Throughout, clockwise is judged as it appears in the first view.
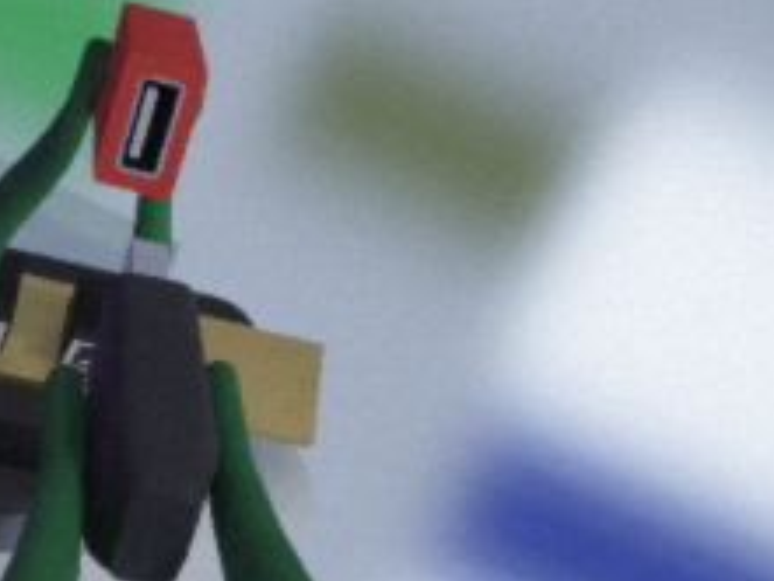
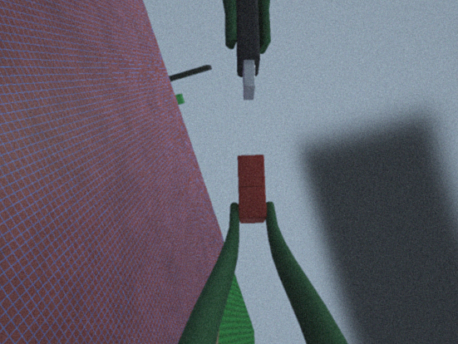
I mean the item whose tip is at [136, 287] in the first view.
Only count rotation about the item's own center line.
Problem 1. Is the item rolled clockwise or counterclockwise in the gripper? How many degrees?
Clockwise, 13.9 deg
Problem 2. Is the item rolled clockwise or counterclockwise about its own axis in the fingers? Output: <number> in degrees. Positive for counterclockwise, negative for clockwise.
-13.9
